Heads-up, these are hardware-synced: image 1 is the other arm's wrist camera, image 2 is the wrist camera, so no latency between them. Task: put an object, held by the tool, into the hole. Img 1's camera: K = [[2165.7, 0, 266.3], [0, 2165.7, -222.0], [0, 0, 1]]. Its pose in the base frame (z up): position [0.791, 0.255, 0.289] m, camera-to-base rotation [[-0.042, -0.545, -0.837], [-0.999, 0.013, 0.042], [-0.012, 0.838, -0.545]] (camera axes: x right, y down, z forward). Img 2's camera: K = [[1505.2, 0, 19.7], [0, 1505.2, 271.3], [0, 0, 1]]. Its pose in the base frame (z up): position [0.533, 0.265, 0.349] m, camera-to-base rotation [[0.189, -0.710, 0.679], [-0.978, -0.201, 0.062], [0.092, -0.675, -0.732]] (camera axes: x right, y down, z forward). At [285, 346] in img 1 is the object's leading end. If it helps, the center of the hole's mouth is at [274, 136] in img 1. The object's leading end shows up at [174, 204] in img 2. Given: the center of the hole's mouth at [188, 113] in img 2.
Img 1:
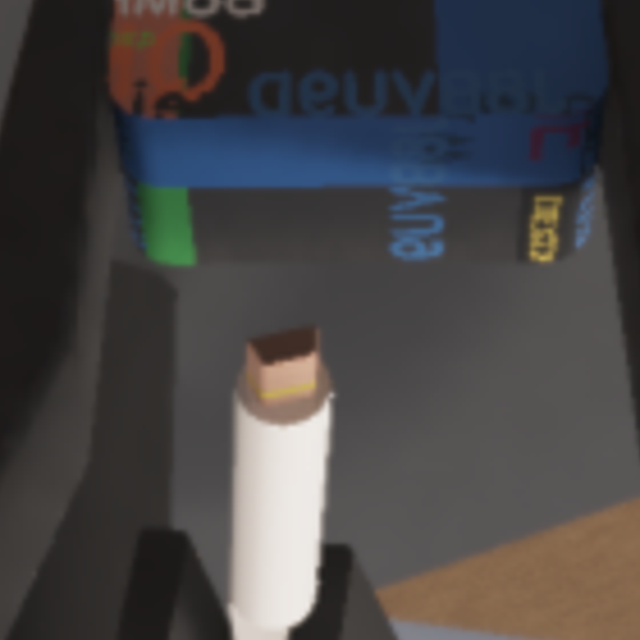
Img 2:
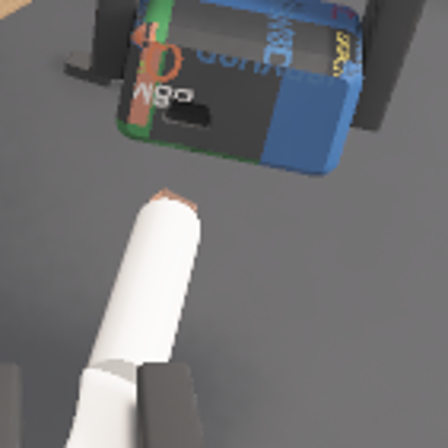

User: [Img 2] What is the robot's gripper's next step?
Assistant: Tilt the object's tail end 3° right and 4° farther from the camera, pivoting on its tip. Twist it 16° counterclockwise, as seen from its tail end. Move the object 2 mm farther from the camera. Then slide it straight in.
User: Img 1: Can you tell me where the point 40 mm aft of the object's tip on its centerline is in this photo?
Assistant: [270, 626]
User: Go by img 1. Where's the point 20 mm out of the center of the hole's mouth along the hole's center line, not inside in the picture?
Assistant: [285, 306]
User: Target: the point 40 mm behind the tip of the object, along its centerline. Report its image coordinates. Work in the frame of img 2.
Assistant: [108, 432]
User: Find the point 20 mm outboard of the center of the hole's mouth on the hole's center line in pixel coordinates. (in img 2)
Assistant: [173, 205]
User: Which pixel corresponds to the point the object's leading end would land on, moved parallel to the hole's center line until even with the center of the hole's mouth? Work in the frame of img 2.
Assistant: [191, 101]
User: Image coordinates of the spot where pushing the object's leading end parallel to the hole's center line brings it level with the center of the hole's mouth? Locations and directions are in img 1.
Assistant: [273, 158]
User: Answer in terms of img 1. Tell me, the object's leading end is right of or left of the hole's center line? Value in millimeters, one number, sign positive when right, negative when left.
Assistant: 0
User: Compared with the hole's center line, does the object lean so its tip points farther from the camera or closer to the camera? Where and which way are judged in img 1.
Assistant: Farther
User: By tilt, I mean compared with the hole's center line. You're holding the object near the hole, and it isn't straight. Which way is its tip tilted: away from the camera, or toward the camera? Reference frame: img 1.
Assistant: away
